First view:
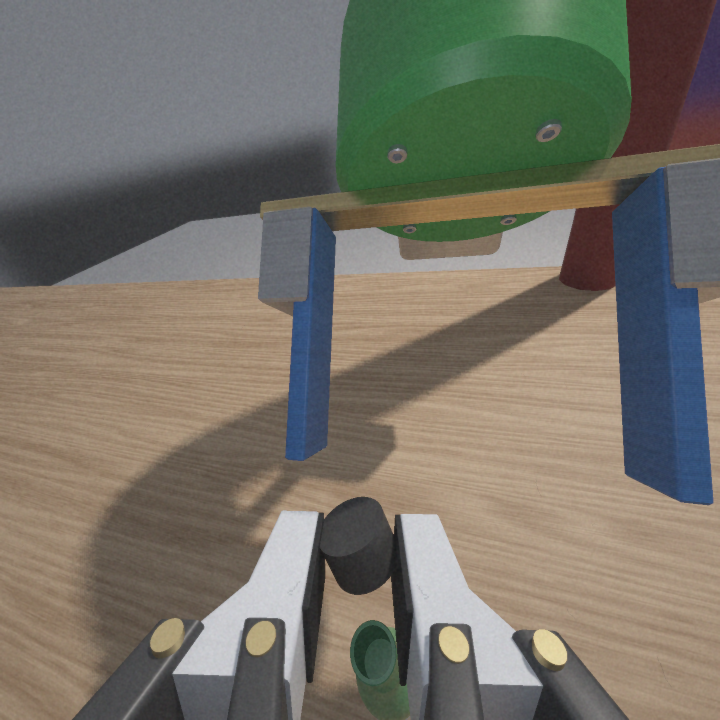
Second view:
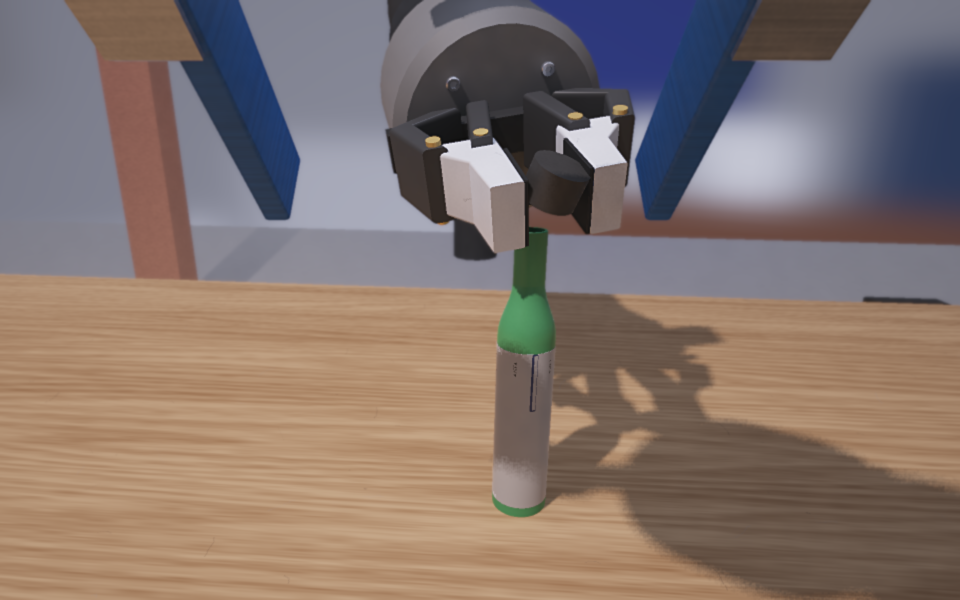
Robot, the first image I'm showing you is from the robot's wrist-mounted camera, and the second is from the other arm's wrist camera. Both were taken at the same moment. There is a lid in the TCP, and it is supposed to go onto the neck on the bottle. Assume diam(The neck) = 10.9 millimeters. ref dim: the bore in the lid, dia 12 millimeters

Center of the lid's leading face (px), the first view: (367, 559)
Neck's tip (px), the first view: (372, 650)
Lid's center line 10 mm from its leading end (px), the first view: (352, 527)
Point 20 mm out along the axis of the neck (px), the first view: (358, 633)
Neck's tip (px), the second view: (531, 229)
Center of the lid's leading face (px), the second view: (546, 200)
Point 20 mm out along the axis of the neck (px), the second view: (534, 166)
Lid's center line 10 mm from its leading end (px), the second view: (560, 169)
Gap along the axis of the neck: 11.4 mm
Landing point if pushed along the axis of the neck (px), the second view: (544, 238)
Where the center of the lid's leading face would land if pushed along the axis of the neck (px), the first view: (373, 574)
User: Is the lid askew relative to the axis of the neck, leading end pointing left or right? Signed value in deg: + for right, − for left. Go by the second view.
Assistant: -20
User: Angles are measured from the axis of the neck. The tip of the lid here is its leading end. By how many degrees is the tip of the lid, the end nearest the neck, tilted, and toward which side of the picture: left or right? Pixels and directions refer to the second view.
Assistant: 20° to the left
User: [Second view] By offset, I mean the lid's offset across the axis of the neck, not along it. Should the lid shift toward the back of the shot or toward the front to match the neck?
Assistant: Toward the back
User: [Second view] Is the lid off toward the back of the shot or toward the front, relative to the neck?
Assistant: Toward the front
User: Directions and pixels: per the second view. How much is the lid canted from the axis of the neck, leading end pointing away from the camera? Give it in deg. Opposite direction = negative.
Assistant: 19
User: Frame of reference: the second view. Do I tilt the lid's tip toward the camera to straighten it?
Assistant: Yes.
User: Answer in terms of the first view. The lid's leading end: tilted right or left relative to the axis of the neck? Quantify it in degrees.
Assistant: Right, 13 degrees
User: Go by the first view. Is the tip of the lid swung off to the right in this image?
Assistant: Yes.
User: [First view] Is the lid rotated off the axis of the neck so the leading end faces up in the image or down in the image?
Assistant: Down
